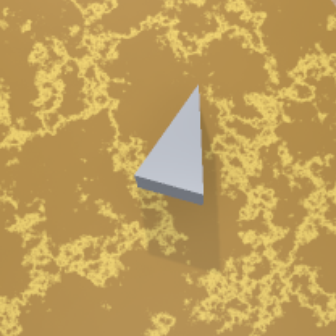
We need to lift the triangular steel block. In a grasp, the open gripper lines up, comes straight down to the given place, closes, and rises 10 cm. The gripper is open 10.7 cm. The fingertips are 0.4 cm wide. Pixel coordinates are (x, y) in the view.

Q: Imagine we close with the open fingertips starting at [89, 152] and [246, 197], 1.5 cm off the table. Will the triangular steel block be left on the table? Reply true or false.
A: false
